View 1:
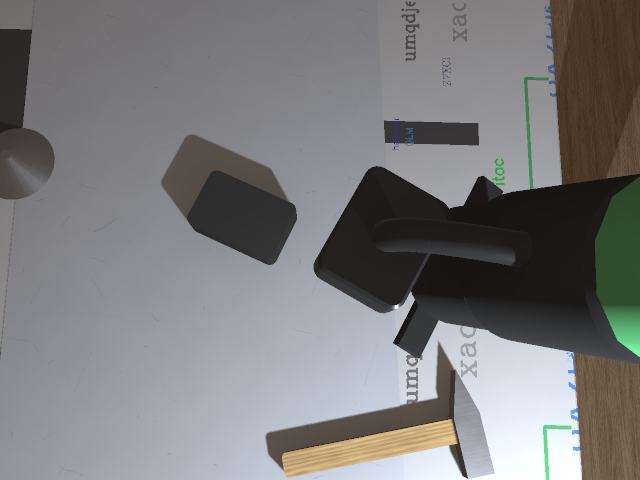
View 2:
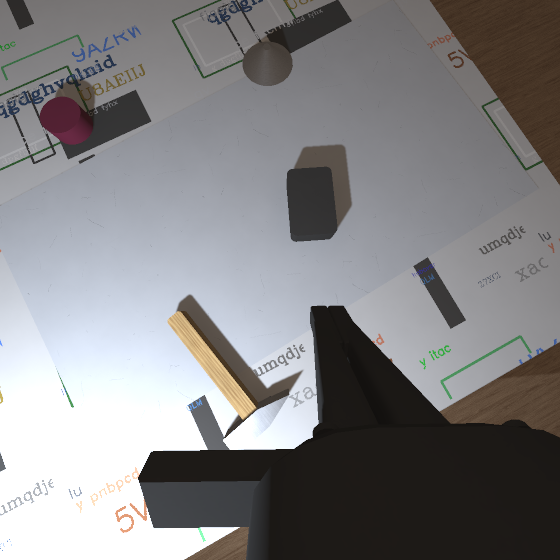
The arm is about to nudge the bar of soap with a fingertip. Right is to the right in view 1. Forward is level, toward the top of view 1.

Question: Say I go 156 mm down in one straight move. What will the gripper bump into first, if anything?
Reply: Nothing
